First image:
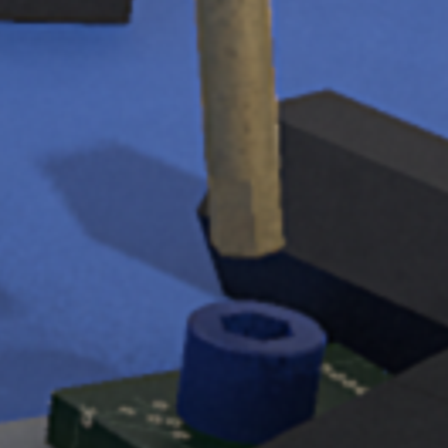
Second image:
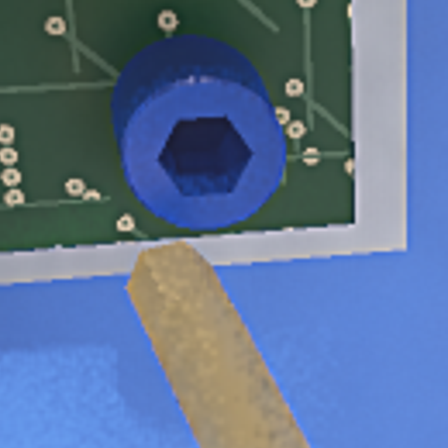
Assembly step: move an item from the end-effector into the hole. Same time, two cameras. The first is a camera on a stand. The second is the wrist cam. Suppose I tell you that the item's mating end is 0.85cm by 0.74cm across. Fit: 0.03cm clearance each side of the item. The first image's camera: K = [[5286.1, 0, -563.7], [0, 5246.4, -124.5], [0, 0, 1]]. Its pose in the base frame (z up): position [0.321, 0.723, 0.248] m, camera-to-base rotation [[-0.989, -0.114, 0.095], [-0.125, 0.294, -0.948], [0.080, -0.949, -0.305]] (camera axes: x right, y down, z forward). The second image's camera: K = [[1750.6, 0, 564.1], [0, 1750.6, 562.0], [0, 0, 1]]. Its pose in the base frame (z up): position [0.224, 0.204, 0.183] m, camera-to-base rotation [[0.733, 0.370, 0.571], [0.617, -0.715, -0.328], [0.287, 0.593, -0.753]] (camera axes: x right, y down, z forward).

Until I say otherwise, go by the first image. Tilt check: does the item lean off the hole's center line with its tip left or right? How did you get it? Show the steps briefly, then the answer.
Tip at [247, 247]
20 mm back along its center line: [237, 85]
If it were straight, that would be at [269, 86]
The difference has a component of 31.7 px left
At about 8.84 px/mm, that's 31.7 / 8.84 = 3.6 mm
Its back end leans asin(3.6 / 20) = 10° that way, so its tip points right
=> Right
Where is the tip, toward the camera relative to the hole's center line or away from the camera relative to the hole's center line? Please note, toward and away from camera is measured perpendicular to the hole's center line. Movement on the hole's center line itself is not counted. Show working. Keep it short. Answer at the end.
The first image: tip at [247, 247], hole at [256, 326]
The second image: tip at [167, 274], hole at [205, 157]
Let g be the gap along the axis, d the offset away from the first image's camera, and s the offset to the right in the first image
s ≈ -2.3 mm
In the first image it looks 8.9 mm out along the axis: 0.93 g + 0.37 d = 8.9
In the second image it looks -6.8 mm across the axis (right is positive): -0.8 d - 0.6 s = -6.8
Solving: g = 5.5 mm, d = 10.2 mm
=> Away
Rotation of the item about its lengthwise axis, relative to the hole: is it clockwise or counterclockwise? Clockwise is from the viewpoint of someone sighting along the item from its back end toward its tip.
Counterclockwise
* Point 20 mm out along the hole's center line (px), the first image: [279, 164]
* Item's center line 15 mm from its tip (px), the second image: [212, 363]
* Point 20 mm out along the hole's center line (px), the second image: [235, 251]
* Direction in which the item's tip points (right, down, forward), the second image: [-0.42, -0.65, 0.64]
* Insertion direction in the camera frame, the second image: [-0.29, -0.59, 0.75]
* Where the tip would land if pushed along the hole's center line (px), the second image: [161, 247]
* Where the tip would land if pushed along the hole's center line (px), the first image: [241, 291]
